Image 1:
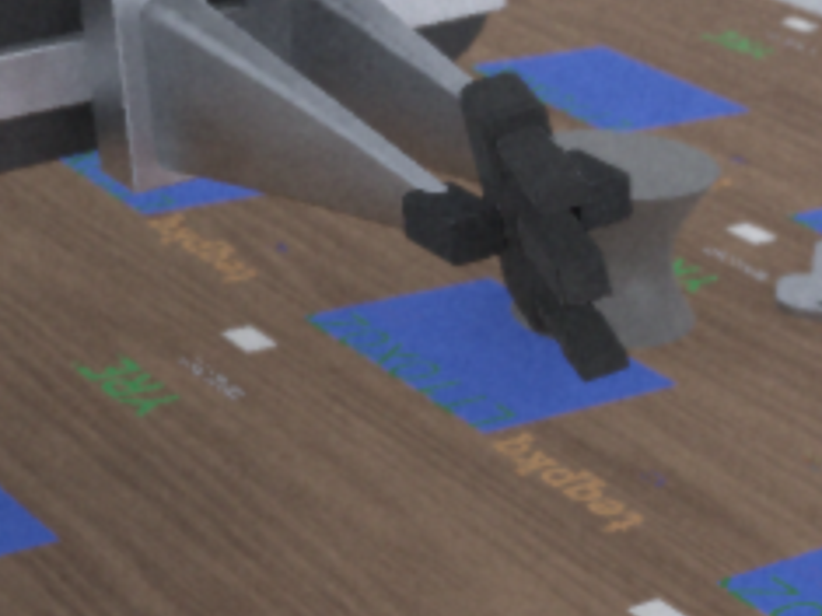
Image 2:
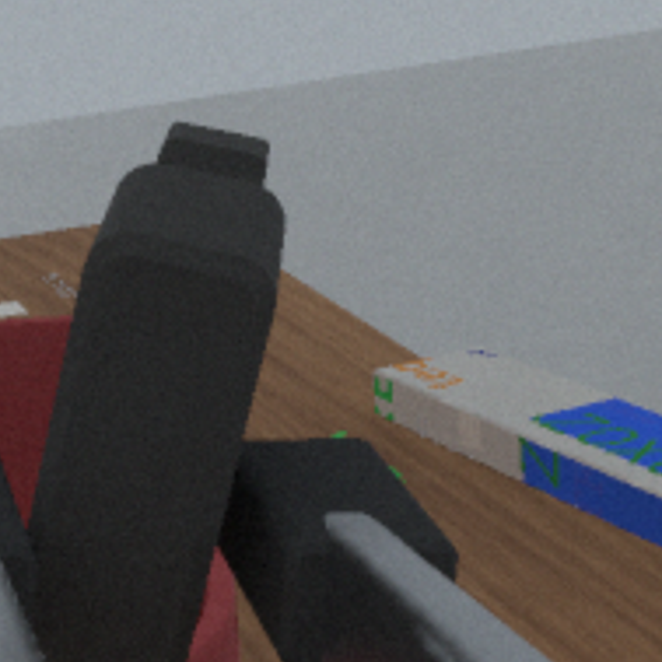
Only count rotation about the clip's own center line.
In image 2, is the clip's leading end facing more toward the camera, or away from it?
away

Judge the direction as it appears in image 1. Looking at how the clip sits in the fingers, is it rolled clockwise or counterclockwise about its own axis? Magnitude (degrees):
counterclockwise, 9 degrees
